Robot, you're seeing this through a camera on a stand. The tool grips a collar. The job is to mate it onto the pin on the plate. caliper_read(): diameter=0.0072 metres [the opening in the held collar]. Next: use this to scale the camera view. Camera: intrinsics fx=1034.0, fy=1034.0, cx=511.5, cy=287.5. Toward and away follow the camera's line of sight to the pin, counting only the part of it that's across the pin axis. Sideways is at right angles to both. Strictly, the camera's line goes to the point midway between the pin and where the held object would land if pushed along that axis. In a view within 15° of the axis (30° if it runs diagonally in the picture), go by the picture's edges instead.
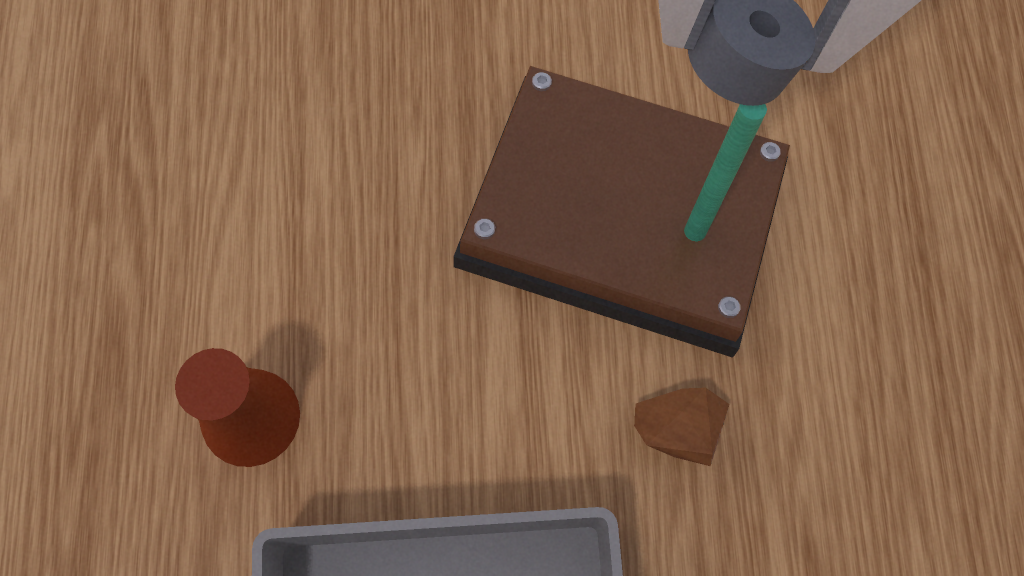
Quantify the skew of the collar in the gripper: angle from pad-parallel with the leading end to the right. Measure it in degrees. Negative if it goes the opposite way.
-5
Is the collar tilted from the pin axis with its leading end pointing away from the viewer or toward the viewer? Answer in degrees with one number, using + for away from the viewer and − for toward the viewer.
-8
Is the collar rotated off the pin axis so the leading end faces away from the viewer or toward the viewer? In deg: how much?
Toward, 8 degrees
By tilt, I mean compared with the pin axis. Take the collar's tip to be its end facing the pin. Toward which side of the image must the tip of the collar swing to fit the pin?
Right
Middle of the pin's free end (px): (753, 108)
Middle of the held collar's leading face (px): (736, 62)
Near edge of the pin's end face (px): (748, 118)
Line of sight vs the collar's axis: 48 degrees
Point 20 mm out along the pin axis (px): (777, 56)
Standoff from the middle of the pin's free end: 16 mm
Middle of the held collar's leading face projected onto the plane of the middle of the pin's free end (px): (718, 104)
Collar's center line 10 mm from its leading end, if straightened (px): (748, 33)
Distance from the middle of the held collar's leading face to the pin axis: 8 mm
